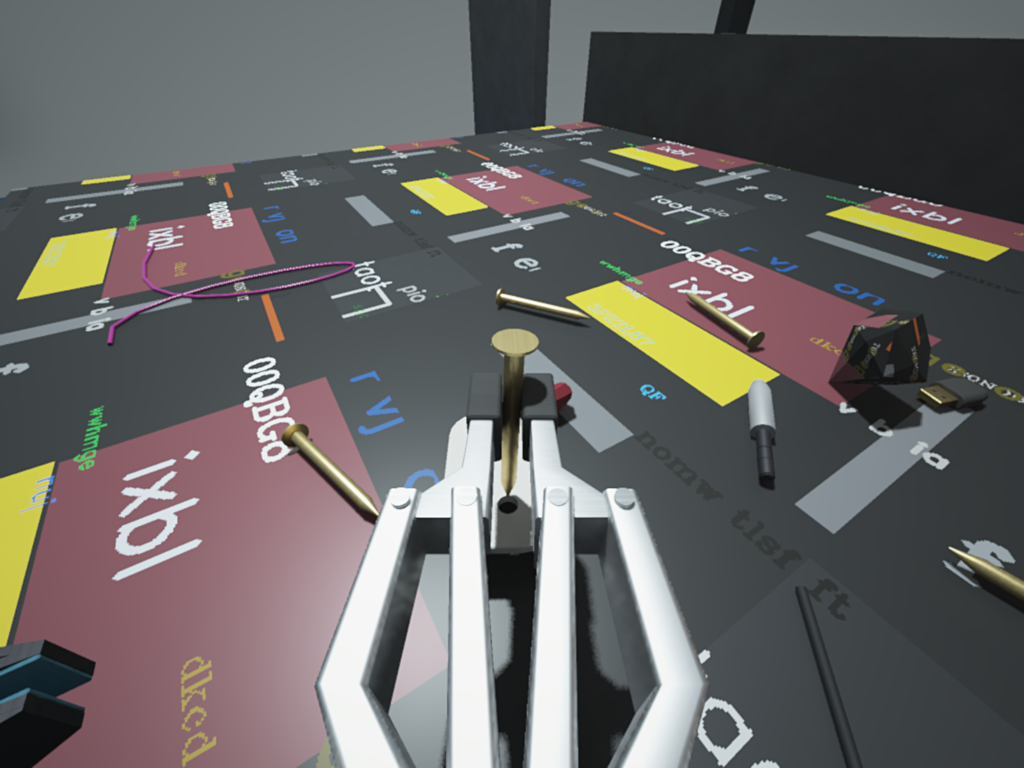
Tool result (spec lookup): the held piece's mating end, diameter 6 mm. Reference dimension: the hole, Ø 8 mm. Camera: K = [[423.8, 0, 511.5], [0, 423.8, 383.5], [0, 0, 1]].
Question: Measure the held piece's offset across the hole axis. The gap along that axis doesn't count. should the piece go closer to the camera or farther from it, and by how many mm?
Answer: closer to the camera, 4 mm

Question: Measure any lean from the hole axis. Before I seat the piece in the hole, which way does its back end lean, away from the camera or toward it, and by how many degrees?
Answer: Away from the camera, by 3 degrees.

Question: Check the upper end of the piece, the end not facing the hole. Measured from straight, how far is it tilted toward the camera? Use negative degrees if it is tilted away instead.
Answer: -3°

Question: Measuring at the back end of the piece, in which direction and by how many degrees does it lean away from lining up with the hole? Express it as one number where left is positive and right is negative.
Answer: -2°

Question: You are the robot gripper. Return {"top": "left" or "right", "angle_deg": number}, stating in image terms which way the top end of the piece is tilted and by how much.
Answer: {"top": "right", "angle_deg": 2}
